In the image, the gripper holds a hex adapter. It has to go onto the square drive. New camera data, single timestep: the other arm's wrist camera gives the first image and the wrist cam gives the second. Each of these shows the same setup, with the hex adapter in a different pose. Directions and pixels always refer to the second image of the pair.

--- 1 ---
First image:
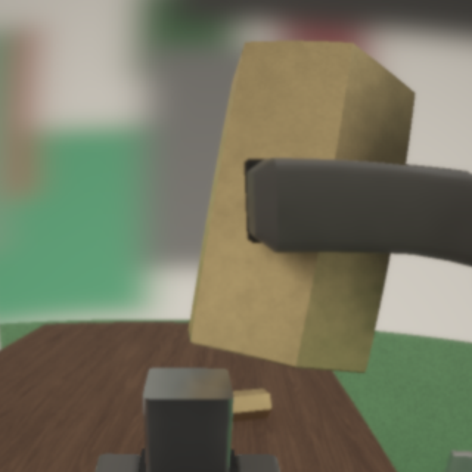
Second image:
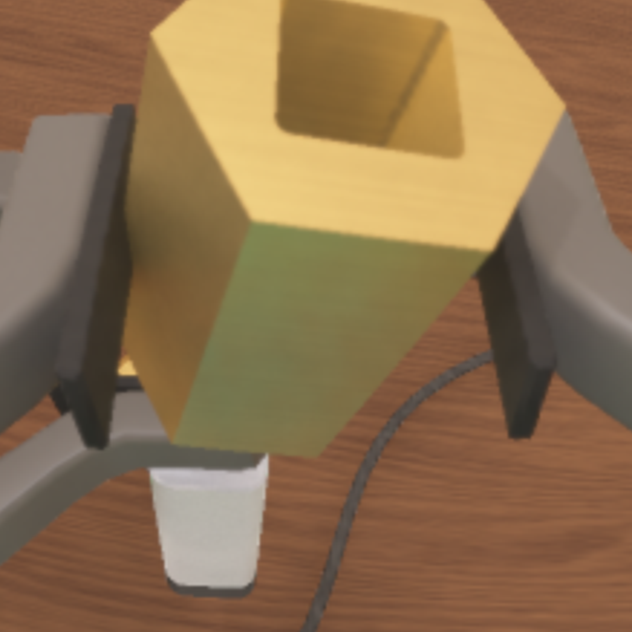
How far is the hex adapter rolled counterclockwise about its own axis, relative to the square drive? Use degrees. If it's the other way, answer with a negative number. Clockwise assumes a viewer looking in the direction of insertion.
1

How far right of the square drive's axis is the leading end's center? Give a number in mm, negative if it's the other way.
5
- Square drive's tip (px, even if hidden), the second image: (210, 262)
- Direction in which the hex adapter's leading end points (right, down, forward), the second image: [-0.28, 0.60, 0.75]

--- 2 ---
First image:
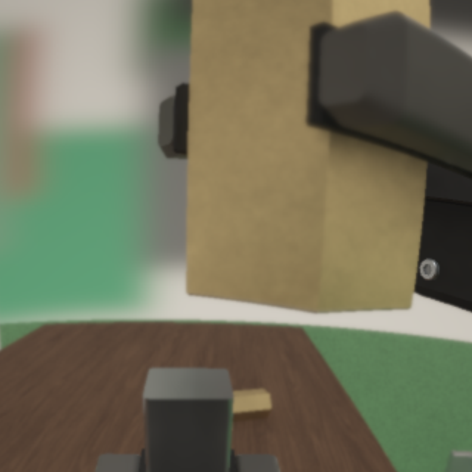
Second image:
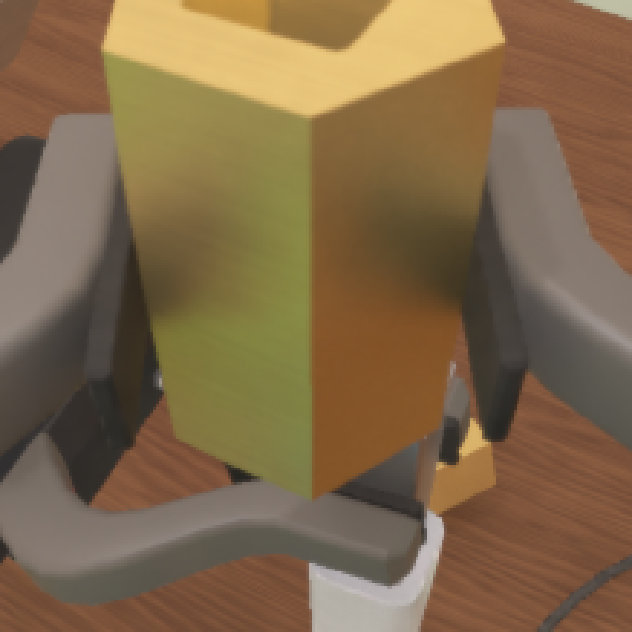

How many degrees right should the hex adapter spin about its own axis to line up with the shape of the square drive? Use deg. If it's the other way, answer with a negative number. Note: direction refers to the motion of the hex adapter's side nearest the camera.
3

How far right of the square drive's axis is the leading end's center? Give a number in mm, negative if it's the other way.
-10
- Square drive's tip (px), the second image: (394, 384)
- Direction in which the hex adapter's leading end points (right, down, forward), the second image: [-0.04, 0.79, 0.61]

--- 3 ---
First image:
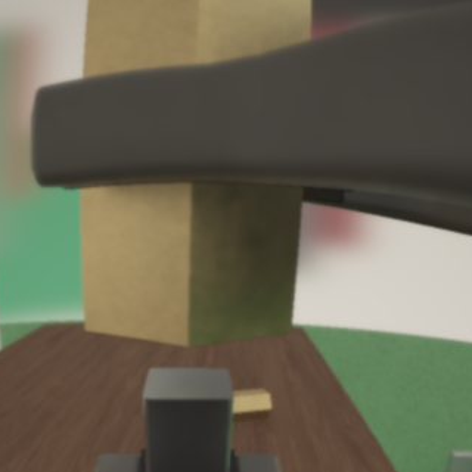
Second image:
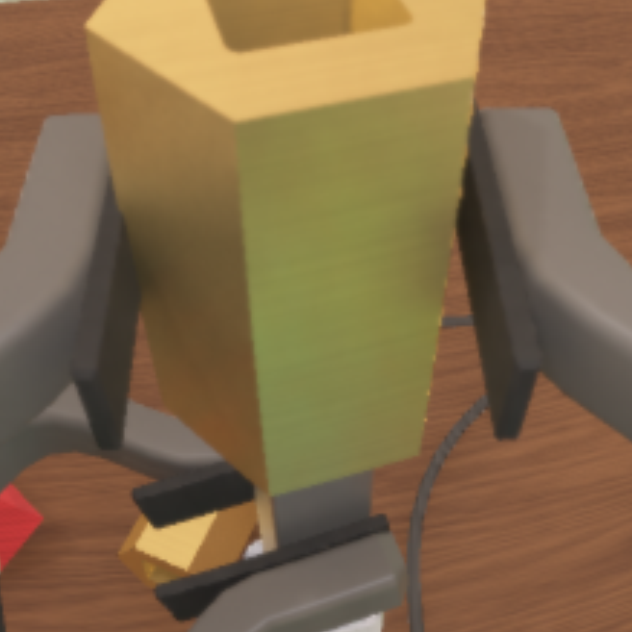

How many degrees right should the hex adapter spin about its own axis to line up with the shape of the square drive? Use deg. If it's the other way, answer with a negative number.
0

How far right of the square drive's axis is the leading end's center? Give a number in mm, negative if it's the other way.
0
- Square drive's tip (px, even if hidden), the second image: (307, 423)
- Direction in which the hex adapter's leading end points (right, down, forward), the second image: [-0.03, 0.79, 0.62]

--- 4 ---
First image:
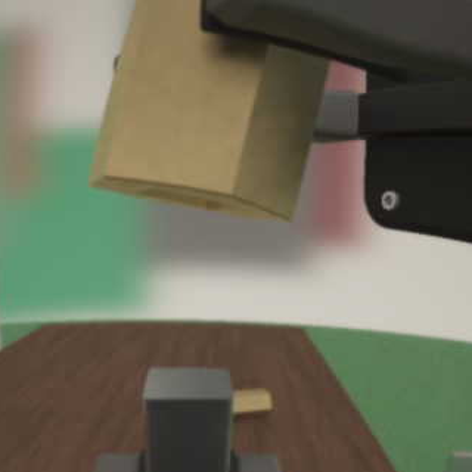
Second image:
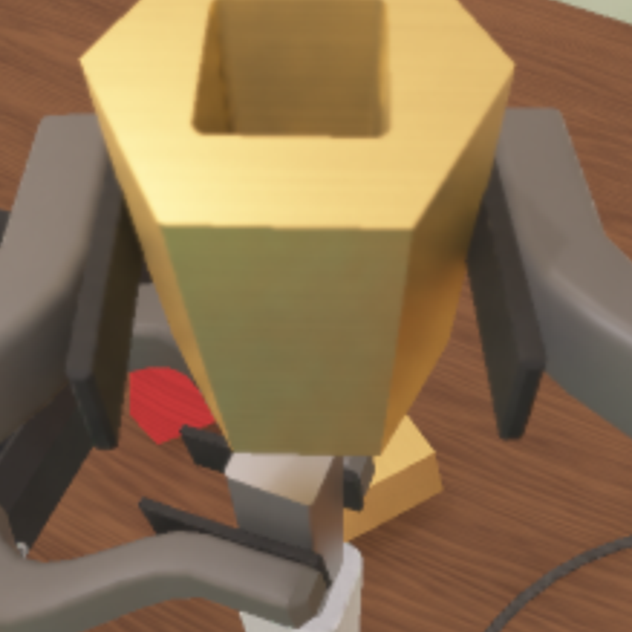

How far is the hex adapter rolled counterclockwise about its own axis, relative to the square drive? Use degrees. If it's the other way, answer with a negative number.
20

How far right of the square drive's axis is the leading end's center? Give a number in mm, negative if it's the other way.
4
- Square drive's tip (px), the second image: (284, 452)
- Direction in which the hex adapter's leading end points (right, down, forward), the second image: [-0.03, 0.63, 0.78]

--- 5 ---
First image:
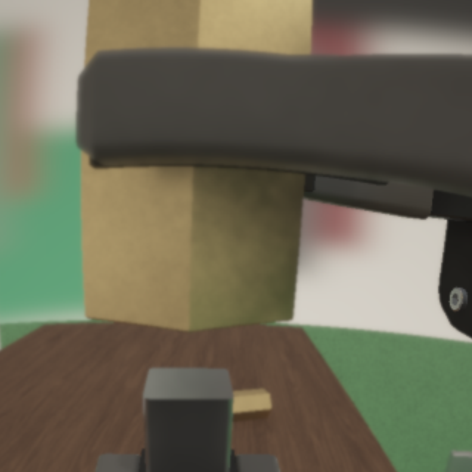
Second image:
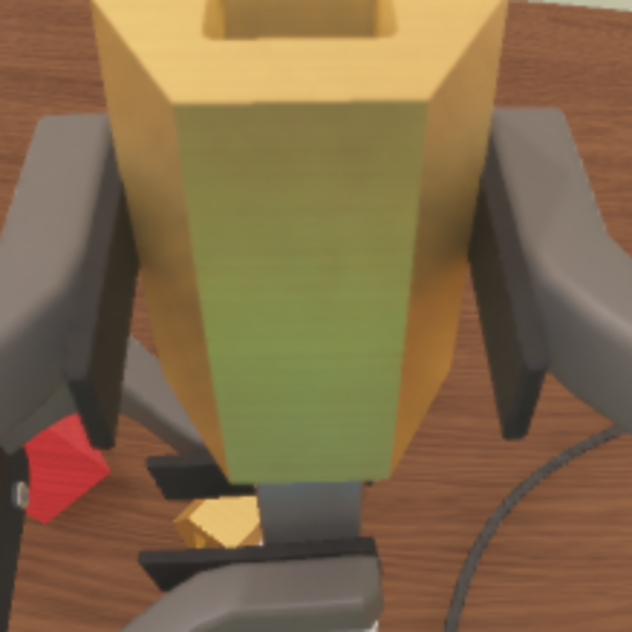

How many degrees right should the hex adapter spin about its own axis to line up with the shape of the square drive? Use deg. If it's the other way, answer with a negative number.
0

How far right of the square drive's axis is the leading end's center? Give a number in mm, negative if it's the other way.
0
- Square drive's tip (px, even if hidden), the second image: (308, 432)
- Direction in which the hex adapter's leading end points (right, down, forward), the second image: [-0.03, 0.79, 0.61]

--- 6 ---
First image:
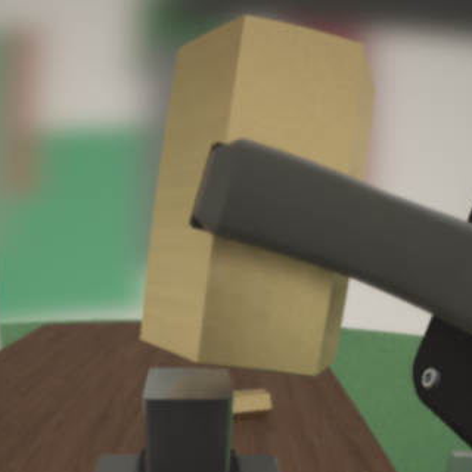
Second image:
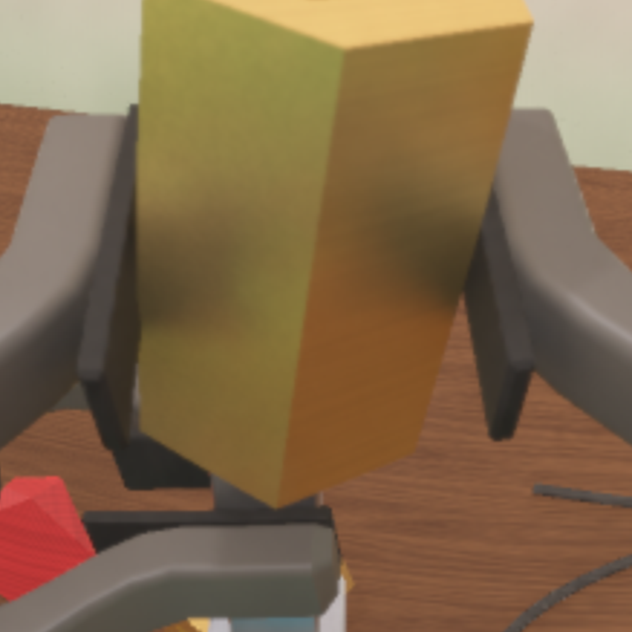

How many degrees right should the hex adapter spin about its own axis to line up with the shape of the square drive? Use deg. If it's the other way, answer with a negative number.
-33

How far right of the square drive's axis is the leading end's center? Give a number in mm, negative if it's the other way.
2
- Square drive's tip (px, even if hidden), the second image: (264, 369)
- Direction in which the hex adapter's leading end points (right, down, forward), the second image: [-0.15, 0.86, 0.49]
